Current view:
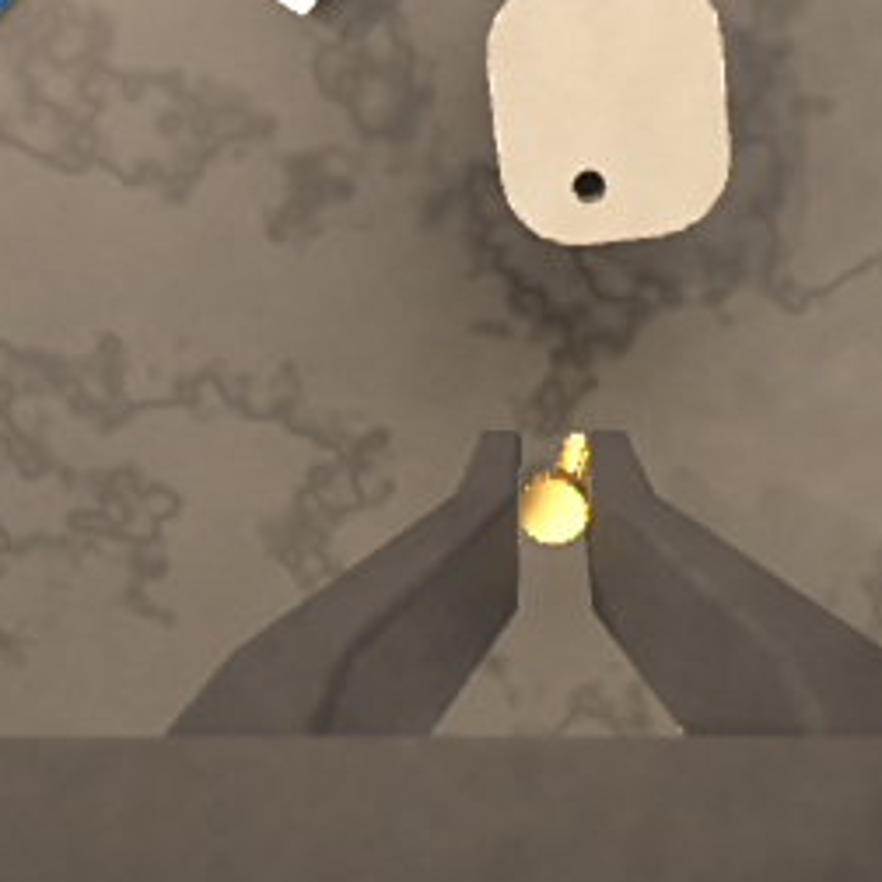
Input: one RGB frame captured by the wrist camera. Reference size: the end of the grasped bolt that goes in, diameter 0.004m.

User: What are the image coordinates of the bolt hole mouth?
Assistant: (589, 186)
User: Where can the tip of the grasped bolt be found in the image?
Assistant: (576, 445)
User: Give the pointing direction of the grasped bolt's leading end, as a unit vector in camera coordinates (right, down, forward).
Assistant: [0.18, -0.38, 0.91]
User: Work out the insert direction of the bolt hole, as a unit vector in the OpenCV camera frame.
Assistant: [0.00, -0.27, 0.96]
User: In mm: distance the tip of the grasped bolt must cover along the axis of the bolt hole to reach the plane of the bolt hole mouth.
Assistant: Unclear from nearly end-on: roughly 0 to 9 mm. A look from the side would settle it.
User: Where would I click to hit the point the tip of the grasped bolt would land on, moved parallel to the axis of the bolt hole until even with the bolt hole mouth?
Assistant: (575, 439)
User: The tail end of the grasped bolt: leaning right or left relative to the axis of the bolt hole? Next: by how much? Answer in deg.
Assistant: Left, 10 degrees
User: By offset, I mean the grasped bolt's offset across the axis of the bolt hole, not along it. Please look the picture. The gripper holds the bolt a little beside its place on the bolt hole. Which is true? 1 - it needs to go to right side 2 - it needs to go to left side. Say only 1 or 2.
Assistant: 1
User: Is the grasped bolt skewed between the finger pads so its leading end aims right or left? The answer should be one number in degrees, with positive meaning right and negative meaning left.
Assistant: +10
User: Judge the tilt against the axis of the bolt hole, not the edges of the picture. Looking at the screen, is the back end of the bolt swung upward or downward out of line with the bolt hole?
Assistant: downward
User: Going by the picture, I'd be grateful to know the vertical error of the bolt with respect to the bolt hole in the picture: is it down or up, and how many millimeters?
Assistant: Down, 38.3 mm
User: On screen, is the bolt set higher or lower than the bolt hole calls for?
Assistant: lower
